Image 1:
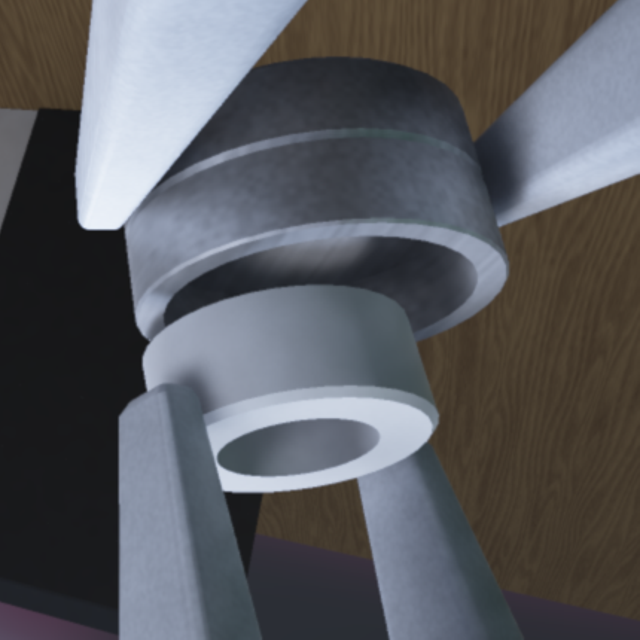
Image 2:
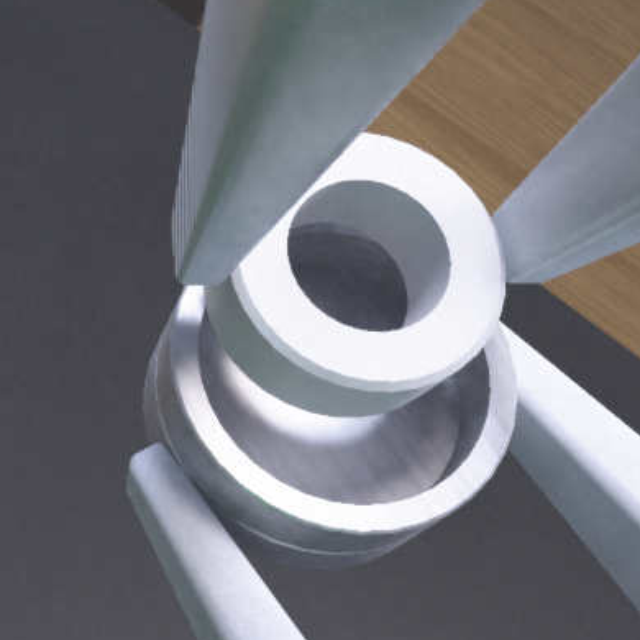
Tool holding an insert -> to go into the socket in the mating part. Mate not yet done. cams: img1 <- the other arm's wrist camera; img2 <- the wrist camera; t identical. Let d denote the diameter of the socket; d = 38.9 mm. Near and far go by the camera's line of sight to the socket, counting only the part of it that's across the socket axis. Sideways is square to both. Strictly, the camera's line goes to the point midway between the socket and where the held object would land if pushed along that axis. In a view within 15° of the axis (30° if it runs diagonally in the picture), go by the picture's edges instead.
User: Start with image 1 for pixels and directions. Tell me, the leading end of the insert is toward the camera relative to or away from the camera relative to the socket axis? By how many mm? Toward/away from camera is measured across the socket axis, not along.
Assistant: away, 6.7 mm
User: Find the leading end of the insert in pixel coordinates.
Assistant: (272, 347)
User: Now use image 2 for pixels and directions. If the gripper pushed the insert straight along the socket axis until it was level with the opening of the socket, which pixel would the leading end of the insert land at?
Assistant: (326, 299)
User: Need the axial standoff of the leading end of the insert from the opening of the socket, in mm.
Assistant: 2.6 mm
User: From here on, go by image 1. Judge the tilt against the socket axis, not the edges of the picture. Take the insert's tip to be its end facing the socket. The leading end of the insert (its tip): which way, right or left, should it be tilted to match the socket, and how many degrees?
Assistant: Right, 3.0°
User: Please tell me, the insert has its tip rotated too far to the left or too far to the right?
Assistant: Too far to the left.
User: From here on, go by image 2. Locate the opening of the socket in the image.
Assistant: (342, 362)
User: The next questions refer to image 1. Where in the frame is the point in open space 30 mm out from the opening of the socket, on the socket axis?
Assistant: (362, 536)
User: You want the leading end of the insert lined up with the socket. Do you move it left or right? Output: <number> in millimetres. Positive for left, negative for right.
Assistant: -6.3
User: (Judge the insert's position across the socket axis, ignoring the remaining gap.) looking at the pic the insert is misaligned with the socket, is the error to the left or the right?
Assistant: to the left
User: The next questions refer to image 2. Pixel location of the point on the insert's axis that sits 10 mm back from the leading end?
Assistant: (356, 266)
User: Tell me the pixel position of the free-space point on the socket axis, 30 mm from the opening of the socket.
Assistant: (423, 270)
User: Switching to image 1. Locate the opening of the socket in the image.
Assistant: (314, 304)
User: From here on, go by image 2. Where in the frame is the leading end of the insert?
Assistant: (331, 291)
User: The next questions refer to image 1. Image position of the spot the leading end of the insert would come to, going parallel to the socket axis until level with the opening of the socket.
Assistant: (269, 330)
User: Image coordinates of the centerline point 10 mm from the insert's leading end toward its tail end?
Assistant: (288, 416)
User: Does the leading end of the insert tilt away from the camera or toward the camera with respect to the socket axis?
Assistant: away
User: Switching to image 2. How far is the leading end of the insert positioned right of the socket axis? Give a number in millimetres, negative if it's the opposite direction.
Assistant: -0.9
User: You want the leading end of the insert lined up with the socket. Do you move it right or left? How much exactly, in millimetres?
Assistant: right, 0.9 mm
